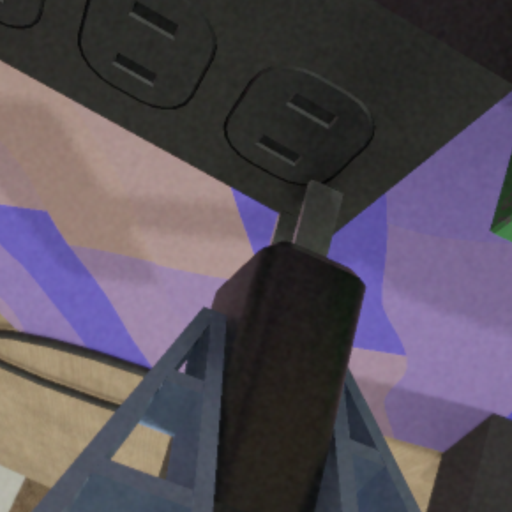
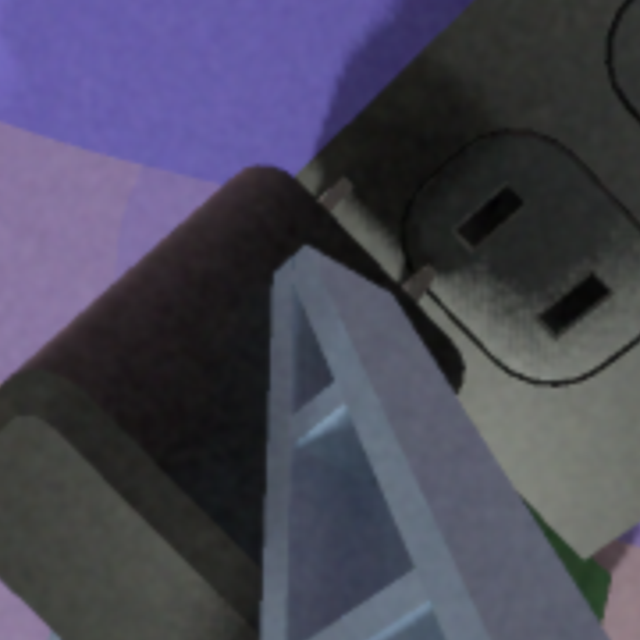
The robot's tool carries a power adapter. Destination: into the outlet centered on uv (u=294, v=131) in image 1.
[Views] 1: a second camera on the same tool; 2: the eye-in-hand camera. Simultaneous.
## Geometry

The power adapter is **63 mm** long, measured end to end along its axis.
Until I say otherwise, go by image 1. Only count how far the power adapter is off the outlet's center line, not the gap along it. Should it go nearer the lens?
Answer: Yes

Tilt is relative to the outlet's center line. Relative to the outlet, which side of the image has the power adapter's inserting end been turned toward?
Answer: Left

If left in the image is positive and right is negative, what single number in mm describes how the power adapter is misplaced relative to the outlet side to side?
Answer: -7 mm
